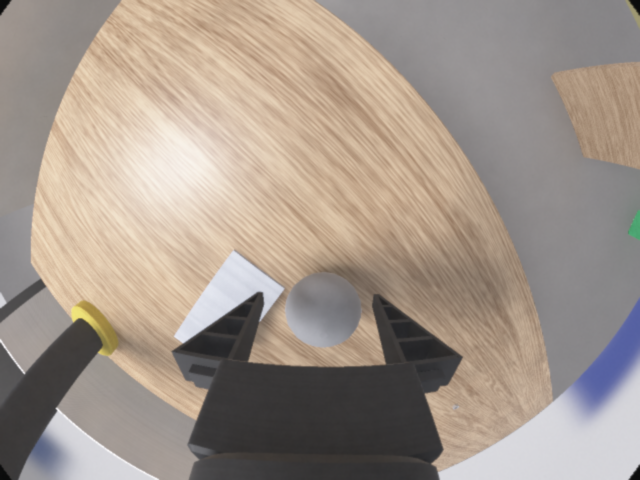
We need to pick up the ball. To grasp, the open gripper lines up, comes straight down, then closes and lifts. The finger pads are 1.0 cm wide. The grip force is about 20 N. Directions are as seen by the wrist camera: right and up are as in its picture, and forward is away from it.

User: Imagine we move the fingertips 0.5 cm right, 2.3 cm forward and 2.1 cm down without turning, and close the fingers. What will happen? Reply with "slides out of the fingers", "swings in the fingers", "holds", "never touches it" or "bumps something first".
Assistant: holds
